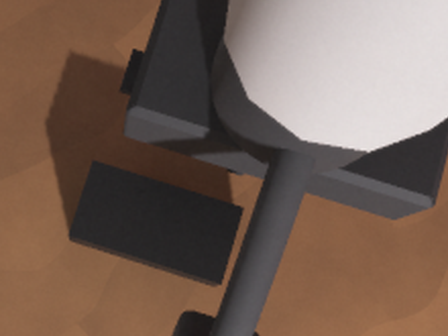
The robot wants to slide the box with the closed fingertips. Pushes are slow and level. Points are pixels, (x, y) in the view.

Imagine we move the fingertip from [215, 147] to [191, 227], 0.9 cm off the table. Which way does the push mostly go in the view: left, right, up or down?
down

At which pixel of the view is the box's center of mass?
[154, 224]

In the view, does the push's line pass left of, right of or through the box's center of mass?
Right of it

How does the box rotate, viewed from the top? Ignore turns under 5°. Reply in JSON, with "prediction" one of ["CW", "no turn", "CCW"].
{"prediction": "CW"}
